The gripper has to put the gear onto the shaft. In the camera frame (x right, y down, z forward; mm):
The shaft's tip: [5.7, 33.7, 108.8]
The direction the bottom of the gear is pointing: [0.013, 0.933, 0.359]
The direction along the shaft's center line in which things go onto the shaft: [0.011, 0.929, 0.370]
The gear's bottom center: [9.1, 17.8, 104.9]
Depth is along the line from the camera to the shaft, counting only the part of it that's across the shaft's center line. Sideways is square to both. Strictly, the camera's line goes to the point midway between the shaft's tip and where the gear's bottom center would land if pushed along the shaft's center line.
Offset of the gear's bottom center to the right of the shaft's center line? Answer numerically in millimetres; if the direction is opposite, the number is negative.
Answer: 3.4

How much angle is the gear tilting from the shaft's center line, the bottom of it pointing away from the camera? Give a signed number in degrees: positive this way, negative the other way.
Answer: -0.7

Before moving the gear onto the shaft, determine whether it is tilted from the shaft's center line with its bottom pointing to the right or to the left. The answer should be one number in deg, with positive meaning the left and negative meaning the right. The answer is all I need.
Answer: -0.2

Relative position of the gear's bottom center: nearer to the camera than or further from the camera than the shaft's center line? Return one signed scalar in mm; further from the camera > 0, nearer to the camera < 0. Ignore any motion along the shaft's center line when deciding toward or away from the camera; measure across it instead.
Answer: 2.5
